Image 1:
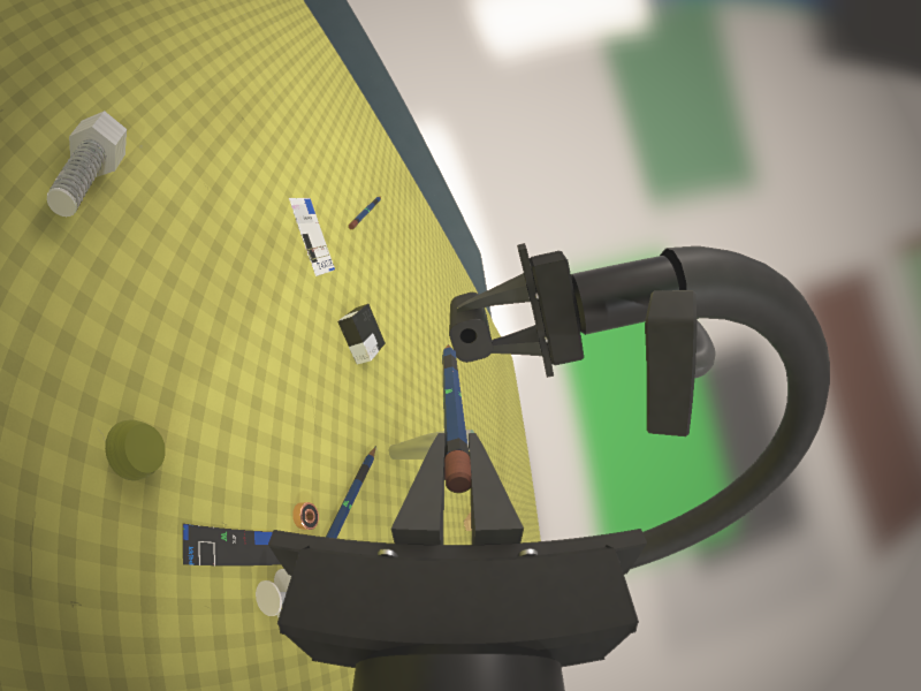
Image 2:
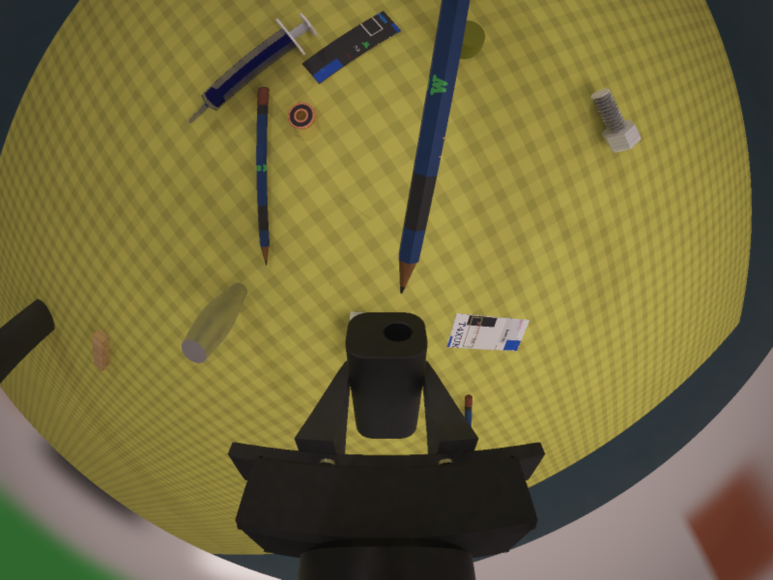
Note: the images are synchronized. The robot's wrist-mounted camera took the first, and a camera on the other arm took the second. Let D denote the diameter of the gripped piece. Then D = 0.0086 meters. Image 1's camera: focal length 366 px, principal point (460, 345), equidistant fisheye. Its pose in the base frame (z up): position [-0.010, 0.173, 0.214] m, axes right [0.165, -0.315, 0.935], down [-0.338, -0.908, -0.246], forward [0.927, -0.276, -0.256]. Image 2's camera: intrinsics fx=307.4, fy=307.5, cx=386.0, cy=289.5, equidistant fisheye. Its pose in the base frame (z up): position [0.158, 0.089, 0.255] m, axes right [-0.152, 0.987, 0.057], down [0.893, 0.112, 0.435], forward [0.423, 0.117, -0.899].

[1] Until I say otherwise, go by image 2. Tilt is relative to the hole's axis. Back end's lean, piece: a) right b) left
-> a
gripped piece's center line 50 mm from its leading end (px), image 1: (450, 374)
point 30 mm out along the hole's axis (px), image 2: (399, 261)
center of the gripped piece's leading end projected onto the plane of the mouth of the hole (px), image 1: (448, 339)
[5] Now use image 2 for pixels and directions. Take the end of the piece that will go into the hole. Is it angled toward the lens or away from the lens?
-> Away from the lens
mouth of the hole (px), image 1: (468, 336)
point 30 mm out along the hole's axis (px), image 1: (469, 357)
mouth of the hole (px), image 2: (397, 331)
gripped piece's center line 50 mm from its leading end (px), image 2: (424, 172)
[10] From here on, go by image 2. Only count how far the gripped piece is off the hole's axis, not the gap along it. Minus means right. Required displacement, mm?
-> 0.9 mm
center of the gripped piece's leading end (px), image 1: (448, 344)
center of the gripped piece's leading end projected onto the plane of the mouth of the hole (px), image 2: (400, 310)
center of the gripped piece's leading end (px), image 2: (401, 293)
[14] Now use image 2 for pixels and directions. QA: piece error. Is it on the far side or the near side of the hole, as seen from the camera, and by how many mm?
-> Far side, 13.5 mm
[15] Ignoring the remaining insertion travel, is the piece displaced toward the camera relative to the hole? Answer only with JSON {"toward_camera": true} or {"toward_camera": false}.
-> {"toward_camera": false}
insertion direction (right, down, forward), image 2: [0.00, 0.84, 0.55]
